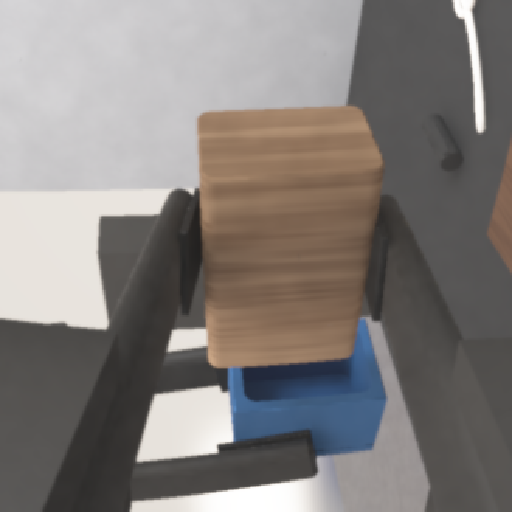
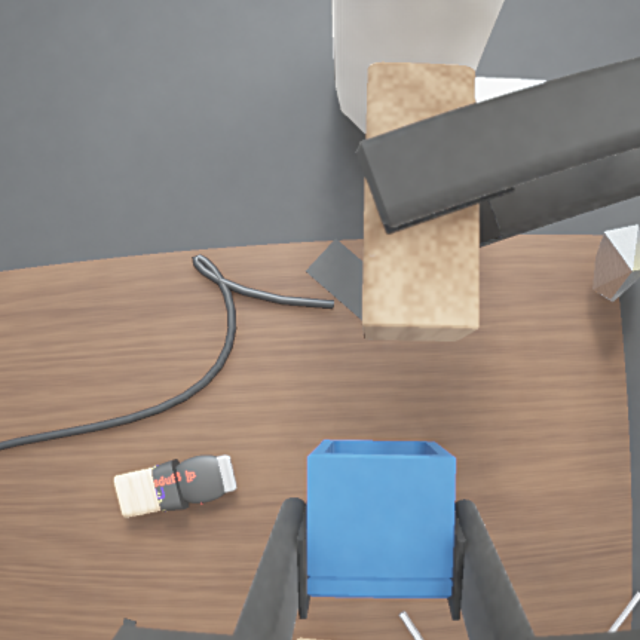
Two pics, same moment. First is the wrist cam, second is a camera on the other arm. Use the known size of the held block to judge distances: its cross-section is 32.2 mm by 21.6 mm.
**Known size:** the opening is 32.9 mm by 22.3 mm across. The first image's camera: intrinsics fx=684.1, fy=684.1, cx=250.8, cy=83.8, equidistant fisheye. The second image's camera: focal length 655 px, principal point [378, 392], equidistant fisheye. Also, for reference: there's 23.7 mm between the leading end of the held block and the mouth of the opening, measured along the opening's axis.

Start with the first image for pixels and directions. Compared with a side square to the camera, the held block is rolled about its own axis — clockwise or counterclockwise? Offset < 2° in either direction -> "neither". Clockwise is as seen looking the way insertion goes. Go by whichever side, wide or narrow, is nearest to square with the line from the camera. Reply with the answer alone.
counterclockwise

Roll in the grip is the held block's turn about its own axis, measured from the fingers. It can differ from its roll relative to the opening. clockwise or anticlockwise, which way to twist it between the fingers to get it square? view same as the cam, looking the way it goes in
clockwise

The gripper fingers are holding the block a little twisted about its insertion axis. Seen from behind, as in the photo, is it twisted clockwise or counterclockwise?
Counterclockwise

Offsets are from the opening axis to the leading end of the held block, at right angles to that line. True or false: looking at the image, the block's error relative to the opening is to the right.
False

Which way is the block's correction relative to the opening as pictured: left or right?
Right

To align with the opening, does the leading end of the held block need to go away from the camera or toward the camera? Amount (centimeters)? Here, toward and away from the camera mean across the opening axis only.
away, 0.83 cm

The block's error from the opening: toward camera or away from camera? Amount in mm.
Toward camera, 8.3 mm.
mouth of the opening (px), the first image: [304, 362]
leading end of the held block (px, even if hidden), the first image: [277, 327]
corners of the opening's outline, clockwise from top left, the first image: [237, 334], [357, 325], [374, 390], [244, 402]
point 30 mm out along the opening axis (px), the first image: [312, 285]
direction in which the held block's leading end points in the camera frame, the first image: [-0.01, 0.87, 0.50]
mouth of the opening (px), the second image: [380, 447]
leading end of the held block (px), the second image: [415, 334]
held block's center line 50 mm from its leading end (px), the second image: [417, 107]
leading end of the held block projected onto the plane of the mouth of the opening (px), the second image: [414, 451]
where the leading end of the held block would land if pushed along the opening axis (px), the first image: [273, 386]
